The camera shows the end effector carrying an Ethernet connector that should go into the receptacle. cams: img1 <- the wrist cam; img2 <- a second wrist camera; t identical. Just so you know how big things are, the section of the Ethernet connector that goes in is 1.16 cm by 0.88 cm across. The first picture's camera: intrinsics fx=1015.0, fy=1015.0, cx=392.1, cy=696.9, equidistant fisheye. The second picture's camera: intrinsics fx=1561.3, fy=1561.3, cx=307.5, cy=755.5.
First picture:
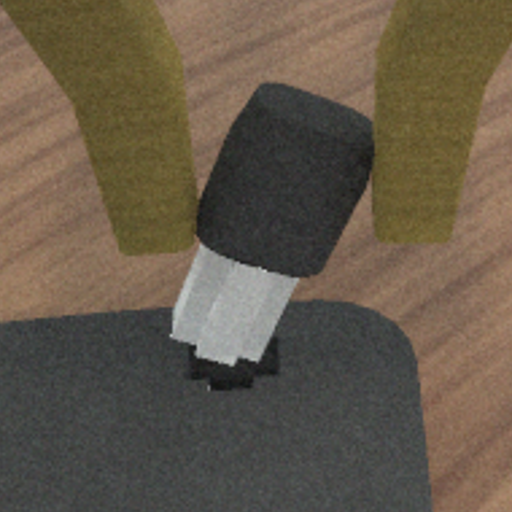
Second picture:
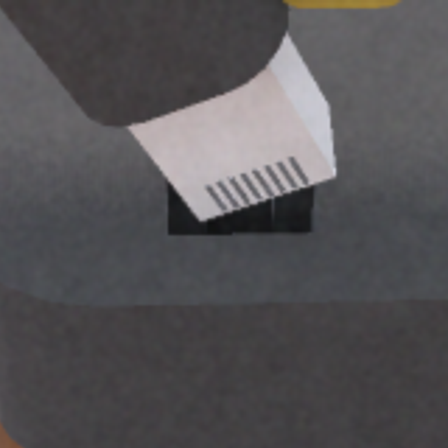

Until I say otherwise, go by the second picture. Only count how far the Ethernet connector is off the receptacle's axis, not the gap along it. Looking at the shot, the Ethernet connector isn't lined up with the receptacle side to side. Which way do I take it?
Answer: Left
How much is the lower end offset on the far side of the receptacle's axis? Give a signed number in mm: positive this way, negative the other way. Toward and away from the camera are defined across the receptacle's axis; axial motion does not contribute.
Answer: -0.2
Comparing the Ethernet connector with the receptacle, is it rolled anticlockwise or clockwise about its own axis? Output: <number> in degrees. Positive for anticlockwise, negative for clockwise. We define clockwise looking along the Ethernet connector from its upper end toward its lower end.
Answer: 0
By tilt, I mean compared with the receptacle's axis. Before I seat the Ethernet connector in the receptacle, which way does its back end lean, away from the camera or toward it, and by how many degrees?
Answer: Toward the camera, by 10 degrees.
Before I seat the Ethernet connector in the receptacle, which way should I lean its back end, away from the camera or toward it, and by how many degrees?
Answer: Away from the camera, by 10 degrees.
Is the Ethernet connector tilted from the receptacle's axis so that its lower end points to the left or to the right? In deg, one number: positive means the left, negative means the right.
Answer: -24
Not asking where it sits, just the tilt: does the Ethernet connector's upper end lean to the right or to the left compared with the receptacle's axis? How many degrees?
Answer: 24 degrees left
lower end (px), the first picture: x=215, y=336
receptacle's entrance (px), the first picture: x=231, y=357
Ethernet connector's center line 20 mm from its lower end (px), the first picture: x=272, y=209
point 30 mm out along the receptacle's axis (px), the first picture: x=210, y=171
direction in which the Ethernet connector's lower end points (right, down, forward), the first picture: [-0.44, 0.53, 0.73]
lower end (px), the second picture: x=265, y=165
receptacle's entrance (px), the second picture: x=242, y=200
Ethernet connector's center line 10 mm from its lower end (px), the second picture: x=212, y=86
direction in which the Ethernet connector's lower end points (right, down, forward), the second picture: [0.37, 0.25, 0.90]
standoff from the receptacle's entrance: 3.8 mm
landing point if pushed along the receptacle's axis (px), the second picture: x=264, y=202
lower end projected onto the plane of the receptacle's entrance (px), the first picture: x=218, y=357
